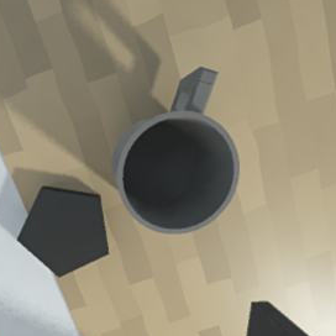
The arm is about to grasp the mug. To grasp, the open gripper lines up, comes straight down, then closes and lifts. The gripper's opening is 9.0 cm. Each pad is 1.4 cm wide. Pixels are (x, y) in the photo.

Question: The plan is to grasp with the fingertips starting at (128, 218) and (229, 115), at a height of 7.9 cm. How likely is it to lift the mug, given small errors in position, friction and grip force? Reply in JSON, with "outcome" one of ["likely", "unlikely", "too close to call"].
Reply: {"outcome": "likely"}
